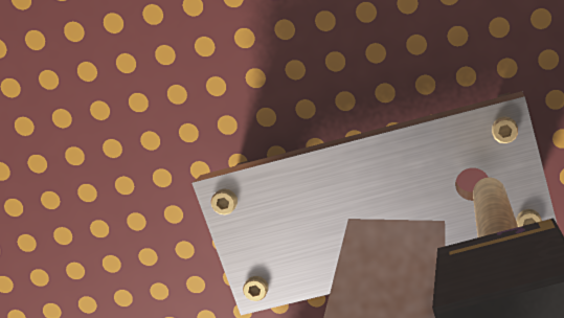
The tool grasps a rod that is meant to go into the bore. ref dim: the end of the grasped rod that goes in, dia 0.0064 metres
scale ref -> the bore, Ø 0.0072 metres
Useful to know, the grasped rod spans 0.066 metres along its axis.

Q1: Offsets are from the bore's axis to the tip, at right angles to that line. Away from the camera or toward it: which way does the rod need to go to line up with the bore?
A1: away
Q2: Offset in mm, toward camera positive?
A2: 1 mm
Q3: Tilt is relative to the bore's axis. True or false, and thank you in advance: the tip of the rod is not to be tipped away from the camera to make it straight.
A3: True
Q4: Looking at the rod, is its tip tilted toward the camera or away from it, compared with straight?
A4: away
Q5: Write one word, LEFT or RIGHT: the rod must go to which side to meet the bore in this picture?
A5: LEFT
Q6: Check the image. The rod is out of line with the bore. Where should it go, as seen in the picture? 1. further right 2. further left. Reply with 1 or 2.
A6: 2
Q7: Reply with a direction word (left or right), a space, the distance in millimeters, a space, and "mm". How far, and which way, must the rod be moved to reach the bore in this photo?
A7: left 3 mm
